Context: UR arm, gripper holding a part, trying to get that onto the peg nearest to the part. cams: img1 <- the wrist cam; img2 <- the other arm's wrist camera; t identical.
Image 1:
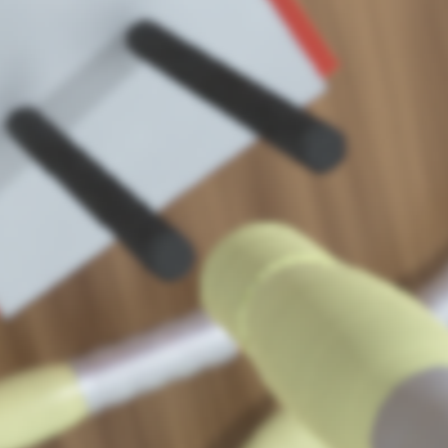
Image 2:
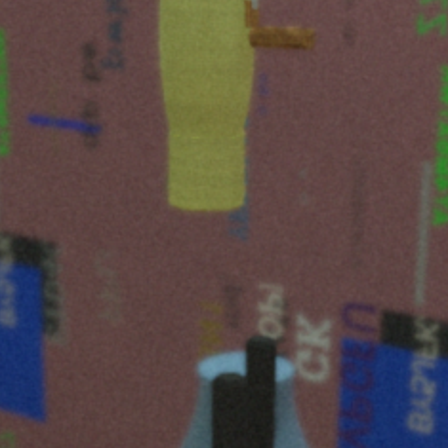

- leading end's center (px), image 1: (259, 281)
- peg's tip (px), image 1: (173, 259)
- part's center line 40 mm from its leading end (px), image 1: (441, 433)
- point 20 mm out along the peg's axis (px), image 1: (236, 317)
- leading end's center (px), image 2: (206, 203)
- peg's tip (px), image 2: (229, 376)
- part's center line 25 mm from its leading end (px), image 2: (207, 36)
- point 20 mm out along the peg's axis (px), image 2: (231, 252)
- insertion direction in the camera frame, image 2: [-0.02, 0.95, 0.31]
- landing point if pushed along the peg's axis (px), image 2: (206, 366)
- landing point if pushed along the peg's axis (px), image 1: (172, 208)
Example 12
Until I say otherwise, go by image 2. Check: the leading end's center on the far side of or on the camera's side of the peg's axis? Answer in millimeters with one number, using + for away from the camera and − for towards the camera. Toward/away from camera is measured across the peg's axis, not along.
+4
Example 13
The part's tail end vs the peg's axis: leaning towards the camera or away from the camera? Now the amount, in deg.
0°
